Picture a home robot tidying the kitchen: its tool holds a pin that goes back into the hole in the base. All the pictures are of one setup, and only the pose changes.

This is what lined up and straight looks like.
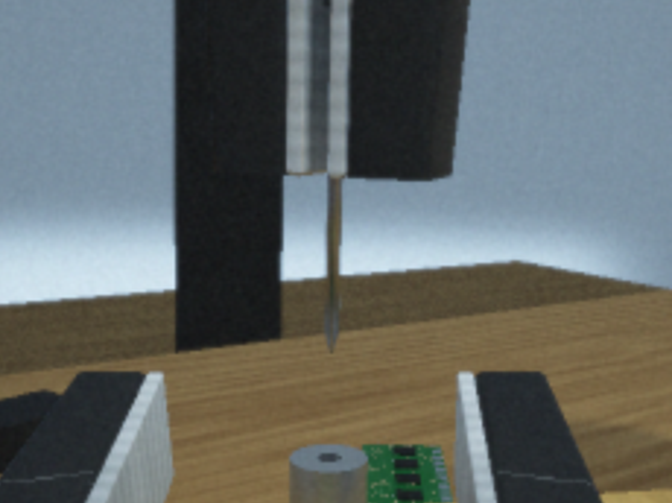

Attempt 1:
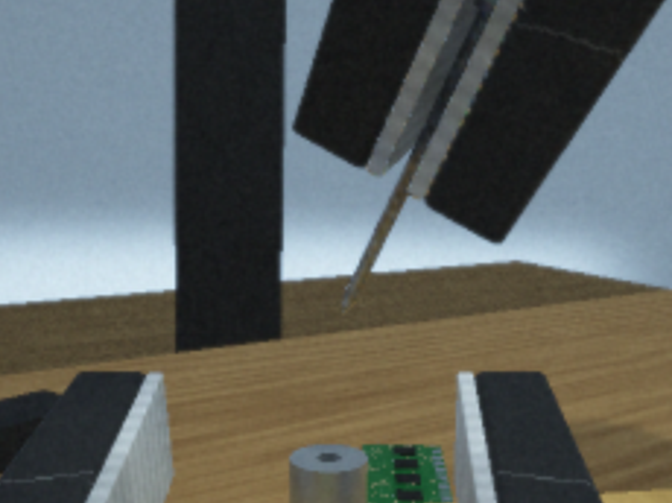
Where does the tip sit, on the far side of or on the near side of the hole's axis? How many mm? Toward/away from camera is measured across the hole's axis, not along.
1.2 mm to the far side
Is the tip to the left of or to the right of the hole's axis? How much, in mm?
1.3 mm right
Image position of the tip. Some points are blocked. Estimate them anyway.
(342, 314)
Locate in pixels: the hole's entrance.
(328, 457)
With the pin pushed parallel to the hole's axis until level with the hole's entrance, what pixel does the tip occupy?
(338, 454)

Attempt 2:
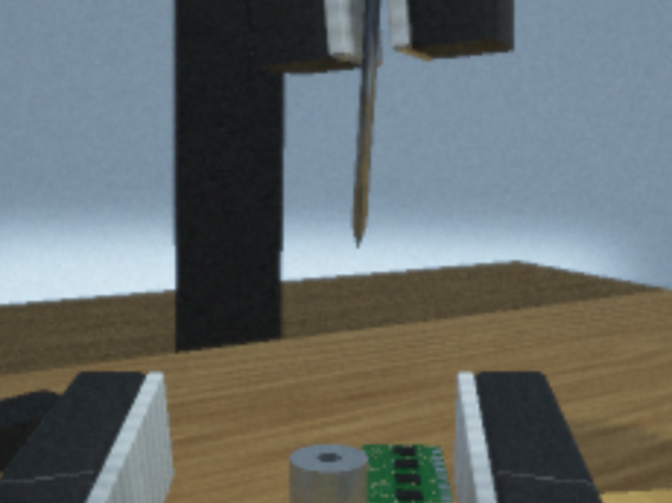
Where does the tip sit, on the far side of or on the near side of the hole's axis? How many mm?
0.8 mm to the near side
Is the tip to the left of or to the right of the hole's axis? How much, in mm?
2.9 mm right
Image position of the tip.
(357, 247)
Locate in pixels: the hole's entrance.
(328, 457)
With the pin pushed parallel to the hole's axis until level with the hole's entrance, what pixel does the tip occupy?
(352, 460)
